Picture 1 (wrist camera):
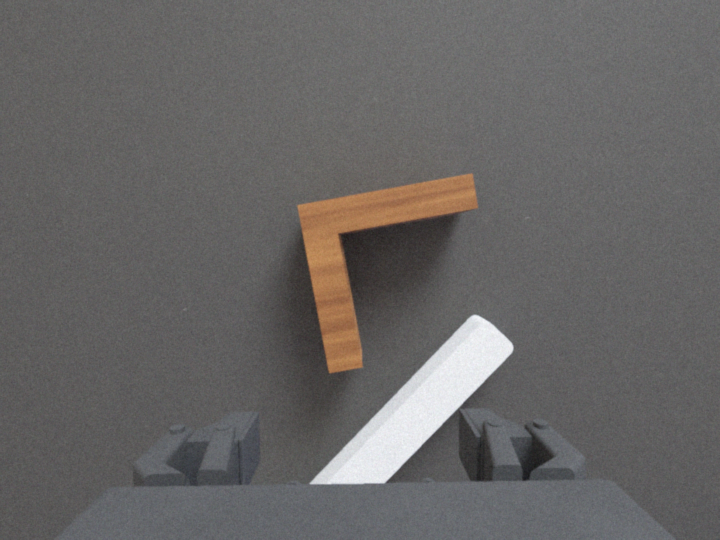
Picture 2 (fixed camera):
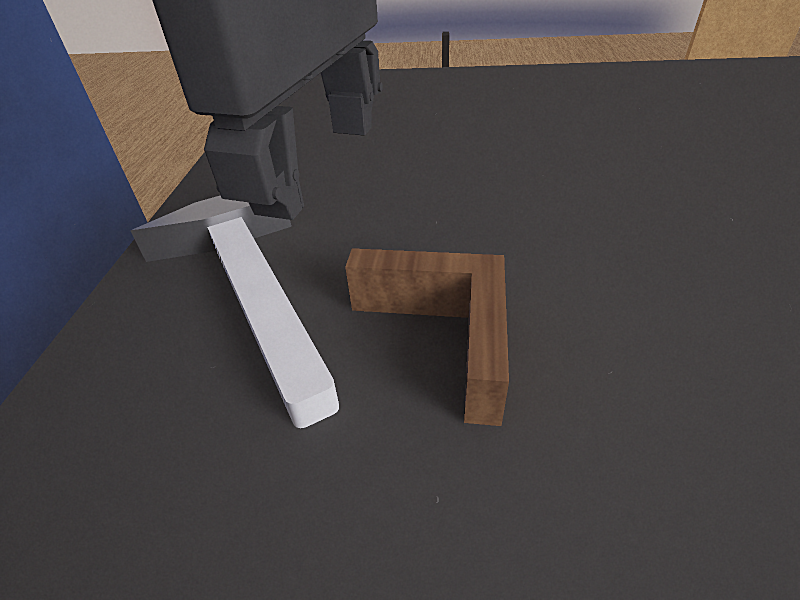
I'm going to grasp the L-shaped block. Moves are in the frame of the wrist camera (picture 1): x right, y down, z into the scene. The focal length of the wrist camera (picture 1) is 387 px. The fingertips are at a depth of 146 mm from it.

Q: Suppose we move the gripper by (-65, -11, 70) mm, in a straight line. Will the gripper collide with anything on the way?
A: Yes.

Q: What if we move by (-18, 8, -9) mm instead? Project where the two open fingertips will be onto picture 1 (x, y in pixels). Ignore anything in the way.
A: (203, 469) and (415, 466)

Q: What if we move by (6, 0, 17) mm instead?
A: (283, 418) and (461, 415)
